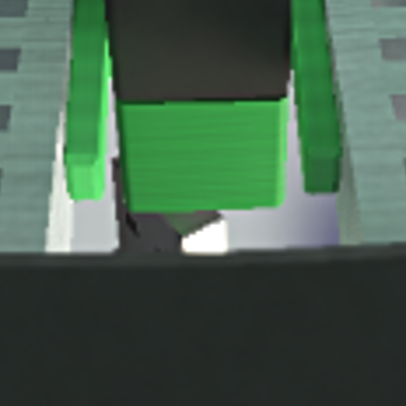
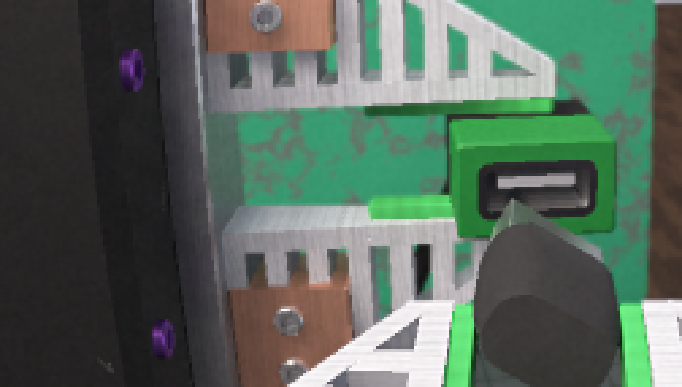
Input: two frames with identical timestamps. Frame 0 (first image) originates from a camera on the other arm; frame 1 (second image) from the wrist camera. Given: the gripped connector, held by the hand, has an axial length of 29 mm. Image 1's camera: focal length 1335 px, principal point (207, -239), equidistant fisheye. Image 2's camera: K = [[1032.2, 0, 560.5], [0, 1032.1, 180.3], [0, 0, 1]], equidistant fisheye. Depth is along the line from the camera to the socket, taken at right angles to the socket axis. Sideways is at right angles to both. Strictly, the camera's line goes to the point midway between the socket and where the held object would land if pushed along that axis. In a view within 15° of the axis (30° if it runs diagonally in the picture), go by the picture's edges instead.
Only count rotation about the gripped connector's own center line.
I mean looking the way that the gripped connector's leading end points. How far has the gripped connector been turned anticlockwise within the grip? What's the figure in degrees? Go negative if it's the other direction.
-31.4
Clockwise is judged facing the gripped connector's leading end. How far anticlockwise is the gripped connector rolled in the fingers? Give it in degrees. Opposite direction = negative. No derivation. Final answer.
+31.4
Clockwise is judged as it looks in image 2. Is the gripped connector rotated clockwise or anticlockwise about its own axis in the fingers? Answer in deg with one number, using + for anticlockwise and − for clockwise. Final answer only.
-31.4
